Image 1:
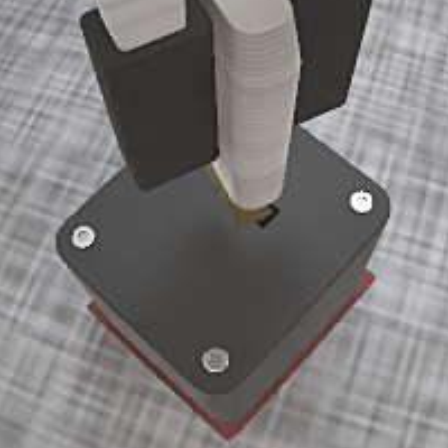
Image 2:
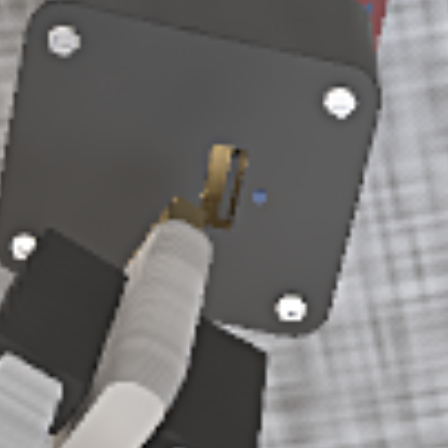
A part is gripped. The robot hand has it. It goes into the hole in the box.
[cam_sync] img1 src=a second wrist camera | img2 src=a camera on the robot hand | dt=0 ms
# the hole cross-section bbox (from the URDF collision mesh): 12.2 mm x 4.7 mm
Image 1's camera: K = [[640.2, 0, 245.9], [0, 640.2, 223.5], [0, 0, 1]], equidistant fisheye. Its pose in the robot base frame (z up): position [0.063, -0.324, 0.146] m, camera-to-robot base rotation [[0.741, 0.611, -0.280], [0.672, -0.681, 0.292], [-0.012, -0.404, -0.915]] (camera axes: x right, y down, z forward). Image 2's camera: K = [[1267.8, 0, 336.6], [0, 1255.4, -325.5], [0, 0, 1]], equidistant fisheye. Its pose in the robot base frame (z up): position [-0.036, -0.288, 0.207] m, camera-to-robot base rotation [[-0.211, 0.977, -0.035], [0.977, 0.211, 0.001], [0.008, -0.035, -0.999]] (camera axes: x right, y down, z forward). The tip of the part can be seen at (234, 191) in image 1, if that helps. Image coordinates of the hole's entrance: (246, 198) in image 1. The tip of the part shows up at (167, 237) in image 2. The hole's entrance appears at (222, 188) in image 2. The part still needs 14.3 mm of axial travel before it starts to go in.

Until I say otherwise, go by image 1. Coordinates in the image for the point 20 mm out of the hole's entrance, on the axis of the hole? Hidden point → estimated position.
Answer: (244, 139)
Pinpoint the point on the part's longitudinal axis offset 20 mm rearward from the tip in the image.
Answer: (234, 121)
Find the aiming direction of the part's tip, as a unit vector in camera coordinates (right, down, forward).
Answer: [-0.01, 0.38, 0.92]
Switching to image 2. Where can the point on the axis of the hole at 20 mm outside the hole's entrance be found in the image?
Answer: (209, 246)
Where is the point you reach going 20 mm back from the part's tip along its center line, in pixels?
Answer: (145, 312)
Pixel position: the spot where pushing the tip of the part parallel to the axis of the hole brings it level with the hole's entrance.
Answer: (180, 196)
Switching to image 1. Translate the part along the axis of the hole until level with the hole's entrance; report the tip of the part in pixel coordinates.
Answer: (237, 228)
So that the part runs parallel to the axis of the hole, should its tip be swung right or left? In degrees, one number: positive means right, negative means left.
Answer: 1
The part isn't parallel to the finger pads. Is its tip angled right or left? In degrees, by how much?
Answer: 0°
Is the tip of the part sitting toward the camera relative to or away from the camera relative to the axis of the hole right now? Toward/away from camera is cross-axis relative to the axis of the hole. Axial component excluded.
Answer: Toward
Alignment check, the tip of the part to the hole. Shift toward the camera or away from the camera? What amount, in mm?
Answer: 6 mm away
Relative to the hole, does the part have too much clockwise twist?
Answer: Yes.
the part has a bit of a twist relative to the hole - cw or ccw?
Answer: cw
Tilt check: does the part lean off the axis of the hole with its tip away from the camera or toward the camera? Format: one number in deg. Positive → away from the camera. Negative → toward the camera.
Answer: 1
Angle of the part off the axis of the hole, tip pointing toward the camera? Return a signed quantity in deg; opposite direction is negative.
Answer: -1
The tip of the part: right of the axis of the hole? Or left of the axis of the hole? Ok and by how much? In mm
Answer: 2 mm left
